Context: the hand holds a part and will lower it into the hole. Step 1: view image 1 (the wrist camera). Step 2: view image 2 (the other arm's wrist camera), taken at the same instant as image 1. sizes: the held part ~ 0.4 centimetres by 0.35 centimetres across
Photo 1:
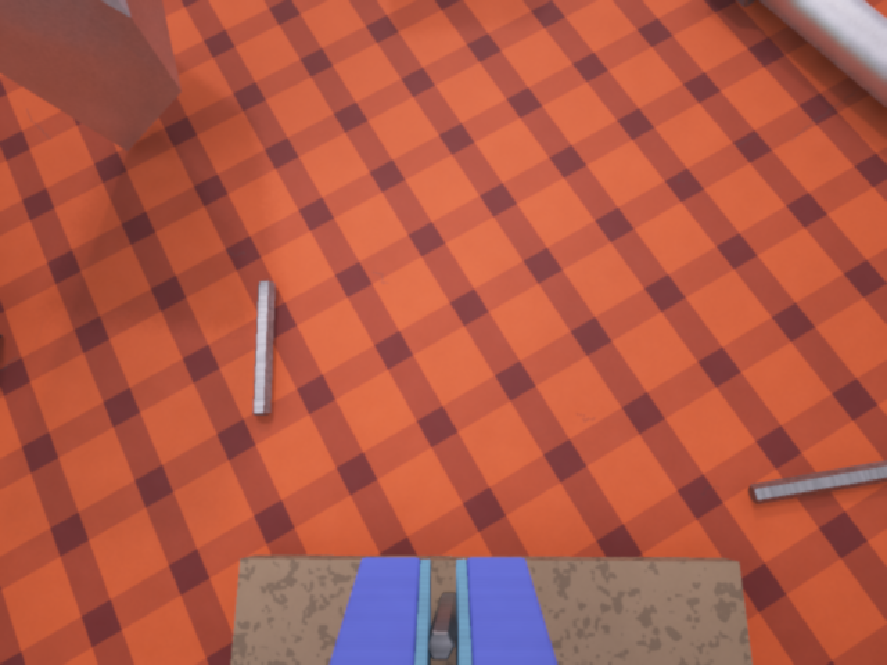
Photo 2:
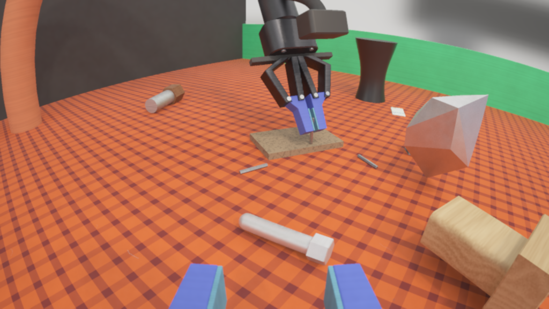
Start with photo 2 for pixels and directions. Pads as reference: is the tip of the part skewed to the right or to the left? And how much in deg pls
left, 3 degrees
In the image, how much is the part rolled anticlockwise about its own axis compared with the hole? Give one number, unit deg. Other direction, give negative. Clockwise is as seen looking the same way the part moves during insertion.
0
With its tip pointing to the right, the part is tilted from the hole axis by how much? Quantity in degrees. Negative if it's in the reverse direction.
0
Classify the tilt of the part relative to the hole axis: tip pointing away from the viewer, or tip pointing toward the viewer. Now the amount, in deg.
0 degrees
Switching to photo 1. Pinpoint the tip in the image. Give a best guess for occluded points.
[449, 602]
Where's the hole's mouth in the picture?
[449, 602]
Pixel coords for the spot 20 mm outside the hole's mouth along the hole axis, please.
[443, 628]
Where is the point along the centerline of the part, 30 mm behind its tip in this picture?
[440, 645]
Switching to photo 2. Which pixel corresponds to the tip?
[310, 143]
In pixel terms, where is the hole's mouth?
[310, 143]
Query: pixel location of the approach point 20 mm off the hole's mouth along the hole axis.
[312, 126]
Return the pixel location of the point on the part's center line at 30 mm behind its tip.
[312, 117]
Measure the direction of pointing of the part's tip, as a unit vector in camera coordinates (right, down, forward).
[-0.02, 0.90, 0.44]
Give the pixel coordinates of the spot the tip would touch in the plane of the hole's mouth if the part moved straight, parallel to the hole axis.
[310, 143]
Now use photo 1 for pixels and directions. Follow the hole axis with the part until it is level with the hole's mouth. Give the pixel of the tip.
[449, 602]
